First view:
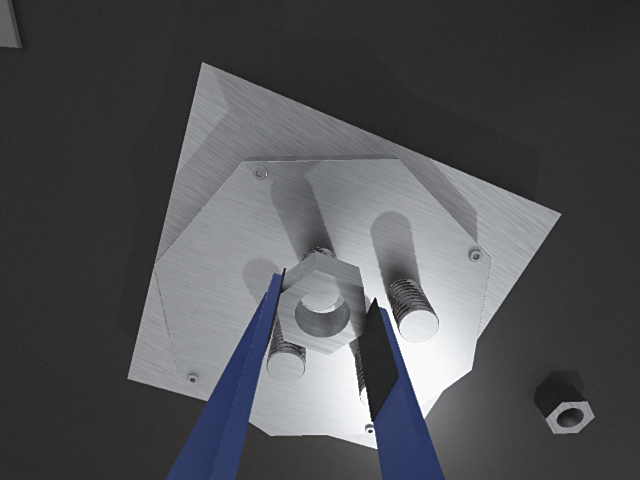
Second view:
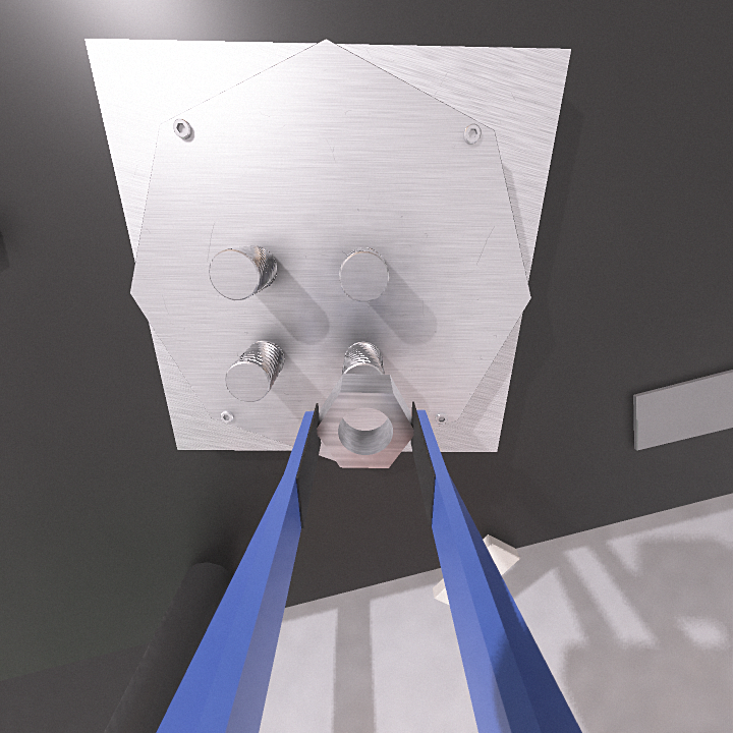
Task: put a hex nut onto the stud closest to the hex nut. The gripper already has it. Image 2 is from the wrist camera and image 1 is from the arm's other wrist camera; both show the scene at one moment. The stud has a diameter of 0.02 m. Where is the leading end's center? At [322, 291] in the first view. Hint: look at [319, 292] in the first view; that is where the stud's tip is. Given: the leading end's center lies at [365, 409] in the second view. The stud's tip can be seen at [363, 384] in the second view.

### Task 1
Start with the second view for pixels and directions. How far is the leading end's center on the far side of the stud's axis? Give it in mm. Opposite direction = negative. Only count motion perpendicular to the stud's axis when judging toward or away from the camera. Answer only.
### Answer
6.6
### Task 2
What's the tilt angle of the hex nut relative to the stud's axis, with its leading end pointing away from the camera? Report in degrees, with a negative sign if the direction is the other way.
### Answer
0
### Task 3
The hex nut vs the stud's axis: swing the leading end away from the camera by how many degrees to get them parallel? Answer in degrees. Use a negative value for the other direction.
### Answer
0
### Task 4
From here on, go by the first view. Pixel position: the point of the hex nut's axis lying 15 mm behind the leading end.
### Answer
[322, 311]
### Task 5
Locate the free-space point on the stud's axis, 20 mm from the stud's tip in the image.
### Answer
[318, 317]
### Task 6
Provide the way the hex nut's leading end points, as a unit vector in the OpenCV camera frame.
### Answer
[-0.01, -0.37, 0.93]
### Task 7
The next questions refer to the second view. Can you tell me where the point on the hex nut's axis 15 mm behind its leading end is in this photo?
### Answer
[365, 429]
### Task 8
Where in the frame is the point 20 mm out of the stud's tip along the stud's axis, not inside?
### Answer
[362, 406]
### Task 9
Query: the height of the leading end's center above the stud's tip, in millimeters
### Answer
10.8 mm
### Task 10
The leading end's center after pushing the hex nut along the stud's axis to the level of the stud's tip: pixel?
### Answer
[365, 397]
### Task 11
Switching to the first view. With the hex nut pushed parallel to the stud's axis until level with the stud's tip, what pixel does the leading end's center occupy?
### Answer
[322, 279]
